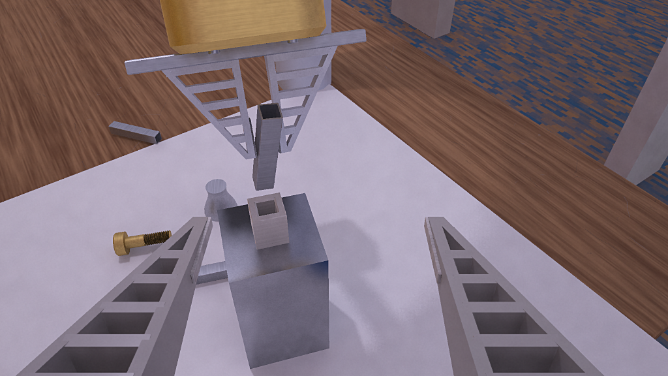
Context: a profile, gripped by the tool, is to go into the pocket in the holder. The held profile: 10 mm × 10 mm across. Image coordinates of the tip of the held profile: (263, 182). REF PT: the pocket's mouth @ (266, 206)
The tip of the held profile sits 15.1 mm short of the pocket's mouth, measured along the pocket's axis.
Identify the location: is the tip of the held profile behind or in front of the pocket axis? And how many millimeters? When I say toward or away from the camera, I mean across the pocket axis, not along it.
Behind, 4.0 mm
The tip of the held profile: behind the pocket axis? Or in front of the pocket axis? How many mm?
Behind, 4.0 mm
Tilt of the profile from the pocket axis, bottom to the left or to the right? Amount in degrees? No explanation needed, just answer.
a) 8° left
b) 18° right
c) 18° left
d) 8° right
a
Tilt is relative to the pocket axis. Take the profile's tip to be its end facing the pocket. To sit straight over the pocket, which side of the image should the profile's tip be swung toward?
Right
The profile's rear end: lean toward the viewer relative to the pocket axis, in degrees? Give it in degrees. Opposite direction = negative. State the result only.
11
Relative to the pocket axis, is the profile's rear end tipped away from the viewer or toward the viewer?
Toward
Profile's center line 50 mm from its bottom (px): (269, 118)
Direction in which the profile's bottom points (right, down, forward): [-0.17, 0.58, 0.79]
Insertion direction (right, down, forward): [0.00, 0.72, 0.70]
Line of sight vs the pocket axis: 44°
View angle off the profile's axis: 37°
